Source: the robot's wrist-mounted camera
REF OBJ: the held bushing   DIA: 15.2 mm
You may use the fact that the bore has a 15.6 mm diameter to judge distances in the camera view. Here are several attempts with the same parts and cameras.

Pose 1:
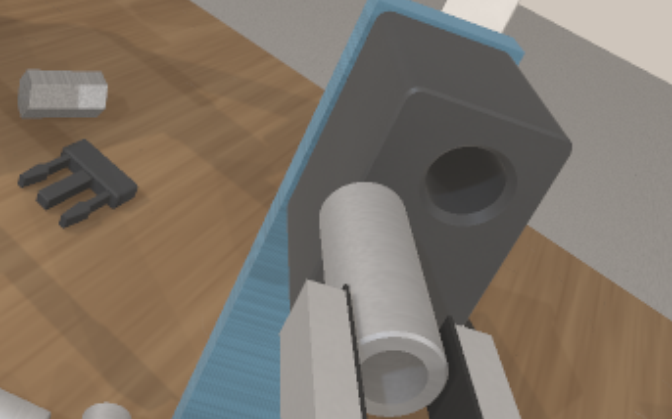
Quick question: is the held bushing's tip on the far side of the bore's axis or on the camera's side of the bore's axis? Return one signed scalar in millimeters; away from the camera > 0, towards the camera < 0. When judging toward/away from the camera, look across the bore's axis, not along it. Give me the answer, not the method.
-8
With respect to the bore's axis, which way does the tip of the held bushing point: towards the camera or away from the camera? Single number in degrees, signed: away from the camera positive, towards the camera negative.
0
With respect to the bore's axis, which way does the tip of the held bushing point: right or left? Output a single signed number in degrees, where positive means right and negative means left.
0
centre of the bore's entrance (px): x=467, y=186

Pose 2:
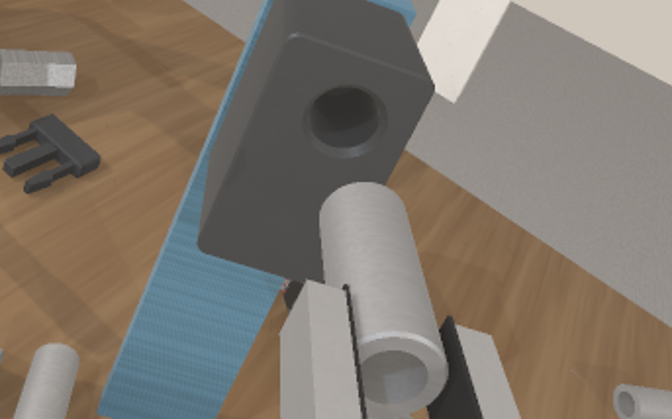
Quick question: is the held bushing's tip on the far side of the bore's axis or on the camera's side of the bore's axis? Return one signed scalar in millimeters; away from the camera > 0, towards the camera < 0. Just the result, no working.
0
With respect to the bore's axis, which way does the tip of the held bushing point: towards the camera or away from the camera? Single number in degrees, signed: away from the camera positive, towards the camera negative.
0
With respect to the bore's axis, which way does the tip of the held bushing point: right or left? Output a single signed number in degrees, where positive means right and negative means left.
0
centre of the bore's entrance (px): x=345, y=121

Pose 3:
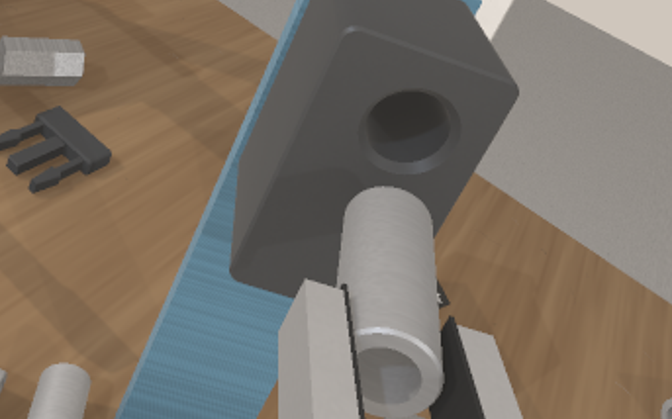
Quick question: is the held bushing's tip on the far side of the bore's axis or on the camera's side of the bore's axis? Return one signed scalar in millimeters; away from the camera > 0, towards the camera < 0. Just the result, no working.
+11
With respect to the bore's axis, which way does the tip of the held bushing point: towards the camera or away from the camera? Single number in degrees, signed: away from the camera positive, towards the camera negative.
+6
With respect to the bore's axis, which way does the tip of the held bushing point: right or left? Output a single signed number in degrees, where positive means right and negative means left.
+8
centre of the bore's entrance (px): x=409, y=132

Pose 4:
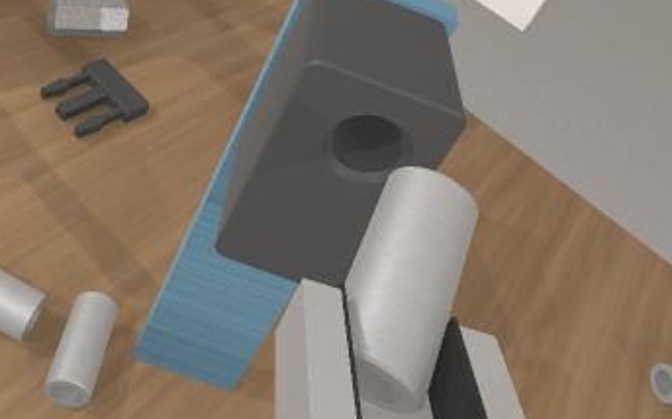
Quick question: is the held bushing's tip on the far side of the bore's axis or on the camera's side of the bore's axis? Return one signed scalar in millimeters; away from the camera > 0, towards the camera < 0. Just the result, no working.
-10
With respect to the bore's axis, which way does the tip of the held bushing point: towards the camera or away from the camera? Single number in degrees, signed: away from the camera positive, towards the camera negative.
-11
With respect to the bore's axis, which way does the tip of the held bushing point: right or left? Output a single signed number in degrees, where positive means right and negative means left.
+22
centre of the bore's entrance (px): x=367, y=149

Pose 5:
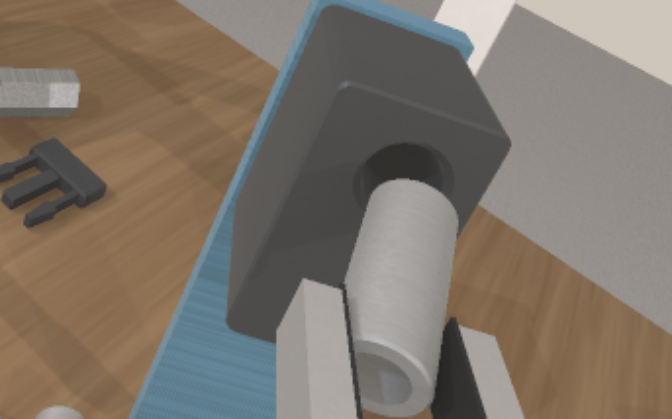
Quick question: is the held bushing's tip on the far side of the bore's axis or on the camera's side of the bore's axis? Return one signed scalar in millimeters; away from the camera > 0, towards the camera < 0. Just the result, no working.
0
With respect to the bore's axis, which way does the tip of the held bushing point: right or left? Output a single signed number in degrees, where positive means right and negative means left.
+21
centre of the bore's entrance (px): x=403, y=184

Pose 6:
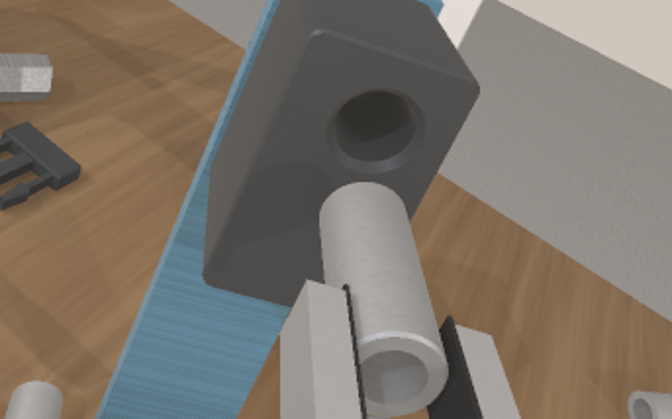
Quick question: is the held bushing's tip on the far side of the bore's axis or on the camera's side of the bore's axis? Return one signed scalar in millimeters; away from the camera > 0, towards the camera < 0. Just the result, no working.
+8
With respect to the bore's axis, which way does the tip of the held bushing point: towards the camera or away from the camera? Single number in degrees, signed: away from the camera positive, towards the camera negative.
+1
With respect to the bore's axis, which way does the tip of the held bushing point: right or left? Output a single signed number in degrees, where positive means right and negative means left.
+2
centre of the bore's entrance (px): x=376, y=131

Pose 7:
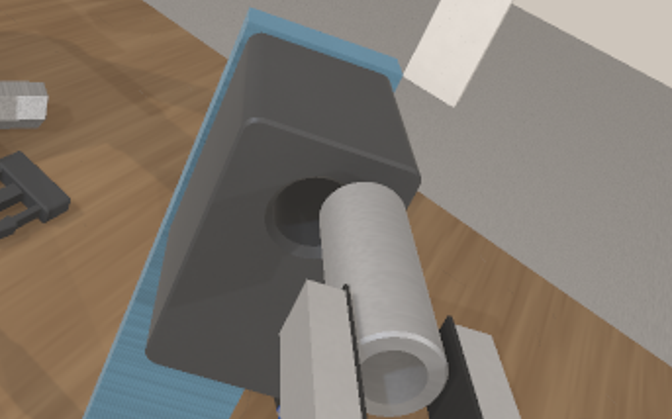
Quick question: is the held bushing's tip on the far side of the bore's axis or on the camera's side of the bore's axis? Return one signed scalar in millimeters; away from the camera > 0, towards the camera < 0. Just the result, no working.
-3
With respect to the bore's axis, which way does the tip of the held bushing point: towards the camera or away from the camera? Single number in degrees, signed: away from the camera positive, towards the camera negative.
0
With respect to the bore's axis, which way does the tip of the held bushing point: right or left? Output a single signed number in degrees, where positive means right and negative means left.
0
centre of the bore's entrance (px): x=315, y=218

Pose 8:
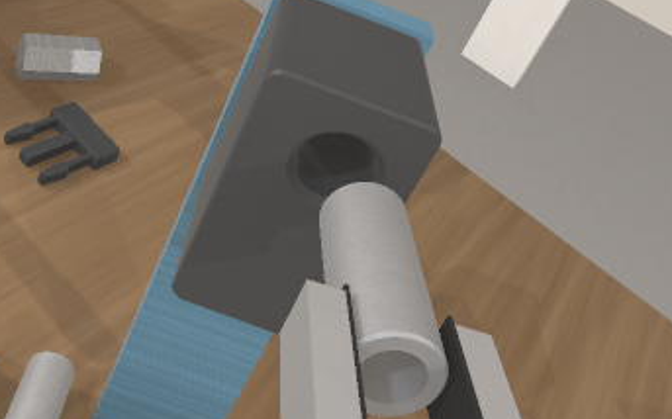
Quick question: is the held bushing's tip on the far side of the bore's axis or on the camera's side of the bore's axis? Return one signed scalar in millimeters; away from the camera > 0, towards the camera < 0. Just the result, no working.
+2
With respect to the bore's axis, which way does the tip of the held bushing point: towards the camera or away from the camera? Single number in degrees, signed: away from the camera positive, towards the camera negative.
+2
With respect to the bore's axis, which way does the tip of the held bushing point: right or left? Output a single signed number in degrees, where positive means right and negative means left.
-6
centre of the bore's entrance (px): x=335, y=171
